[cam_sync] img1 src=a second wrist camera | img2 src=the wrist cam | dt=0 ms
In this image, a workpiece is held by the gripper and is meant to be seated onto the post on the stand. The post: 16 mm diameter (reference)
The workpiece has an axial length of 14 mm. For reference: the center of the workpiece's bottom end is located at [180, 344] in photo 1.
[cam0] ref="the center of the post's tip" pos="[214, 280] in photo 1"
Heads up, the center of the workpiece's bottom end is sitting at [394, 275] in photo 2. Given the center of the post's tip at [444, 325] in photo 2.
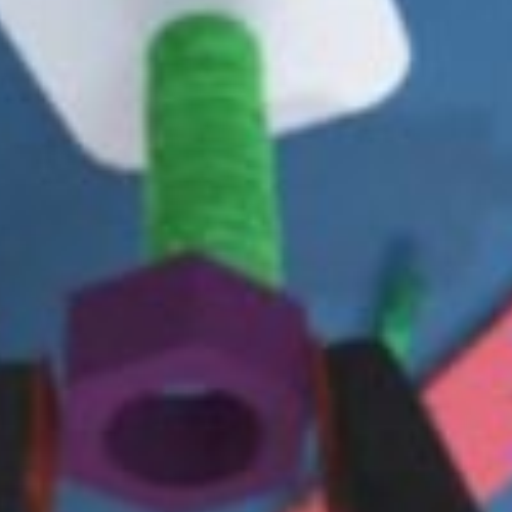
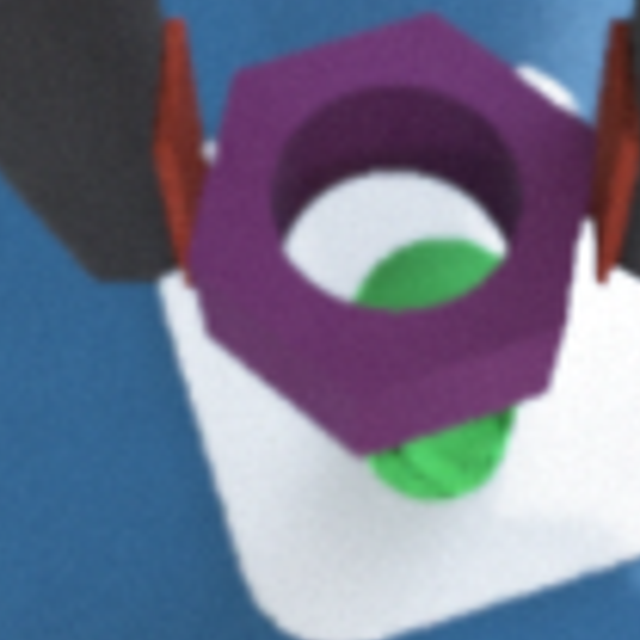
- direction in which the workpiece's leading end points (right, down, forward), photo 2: [-0.01, 0.33, 0.94]

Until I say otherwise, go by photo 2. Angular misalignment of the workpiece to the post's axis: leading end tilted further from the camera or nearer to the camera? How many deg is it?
6 deg nearer

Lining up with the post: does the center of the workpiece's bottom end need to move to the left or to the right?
right
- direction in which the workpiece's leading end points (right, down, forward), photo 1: [-0.04, -0.61, 0.79]
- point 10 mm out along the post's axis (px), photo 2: [448, 288]
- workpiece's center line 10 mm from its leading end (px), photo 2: [396, 216]
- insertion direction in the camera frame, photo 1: [-0.04, -0.70, 0.72]
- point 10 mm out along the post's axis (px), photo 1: [217, 349]
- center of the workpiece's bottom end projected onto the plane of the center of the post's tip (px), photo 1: [179, 276]
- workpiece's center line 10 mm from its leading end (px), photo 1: [183, 413]
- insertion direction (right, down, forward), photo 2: [0.00, 0.23, 0.97]
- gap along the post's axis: 9.7 mm
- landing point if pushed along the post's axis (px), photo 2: [394, 311]

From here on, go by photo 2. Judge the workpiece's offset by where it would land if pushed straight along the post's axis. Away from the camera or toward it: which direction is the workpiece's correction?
Toward the camera.
